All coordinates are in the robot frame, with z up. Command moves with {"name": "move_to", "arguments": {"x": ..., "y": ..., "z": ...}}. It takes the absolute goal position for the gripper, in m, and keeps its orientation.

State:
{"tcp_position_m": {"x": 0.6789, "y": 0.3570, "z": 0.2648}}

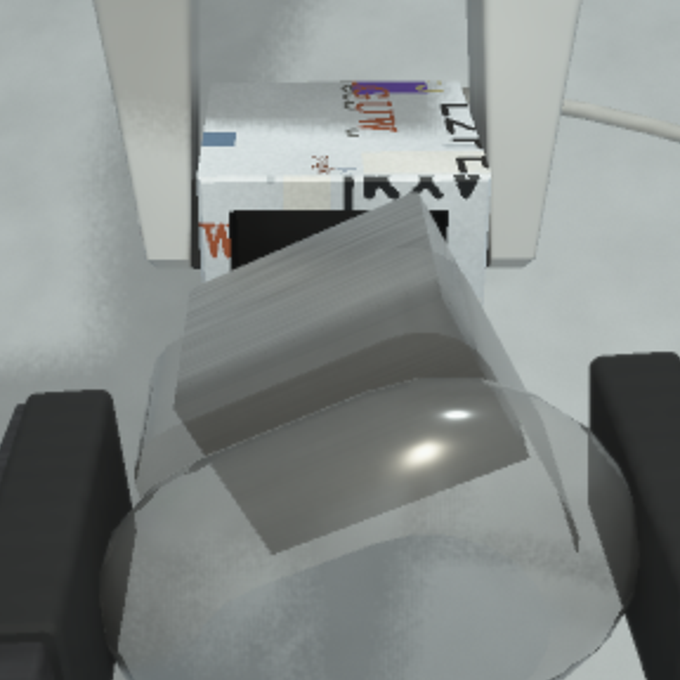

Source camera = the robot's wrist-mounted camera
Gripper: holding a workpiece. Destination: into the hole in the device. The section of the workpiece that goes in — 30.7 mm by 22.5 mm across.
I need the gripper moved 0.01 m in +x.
{"name": "move_to", "arguments": {"x": 0.6889, "y": 0.3570, "z": 0.2648}}
